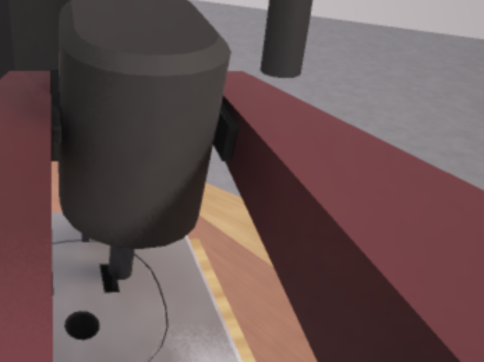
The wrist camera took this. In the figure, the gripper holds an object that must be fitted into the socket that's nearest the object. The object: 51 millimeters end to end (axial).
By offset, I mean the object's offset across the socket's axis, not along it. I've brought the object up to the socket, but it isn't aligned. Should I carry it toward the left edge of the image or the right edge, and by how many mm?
The left edge, 7 mm
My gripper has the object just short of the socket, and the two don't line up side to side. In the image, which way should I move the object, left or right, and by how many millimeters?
Left, 7 mm
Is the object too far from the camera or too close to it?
Too far from the camera, by 13 mm.
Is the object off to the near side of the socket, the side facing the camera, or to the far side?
far
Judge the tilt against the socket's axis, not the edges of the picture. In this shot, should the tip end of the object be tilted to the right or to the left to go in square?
It should be tilted to the right.
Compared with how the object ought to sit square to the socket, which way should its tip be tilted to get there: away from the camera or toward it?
Toward it
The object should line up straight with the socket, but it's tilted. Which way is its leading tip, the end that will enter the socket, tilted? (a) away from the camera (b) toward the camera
a
